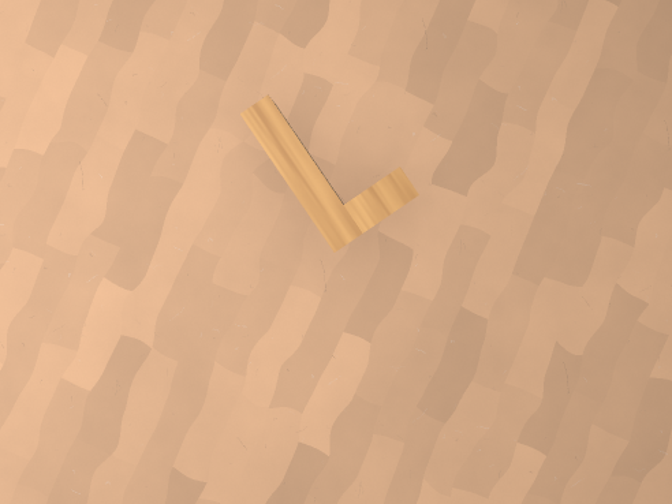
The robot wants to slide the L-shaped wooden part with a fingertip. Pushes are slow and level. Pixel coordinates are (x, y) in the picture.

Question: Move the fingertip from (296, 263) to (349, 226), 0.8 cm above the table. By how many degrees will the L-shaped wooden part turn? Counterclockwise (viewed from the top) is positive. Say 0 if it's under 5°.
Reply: 21
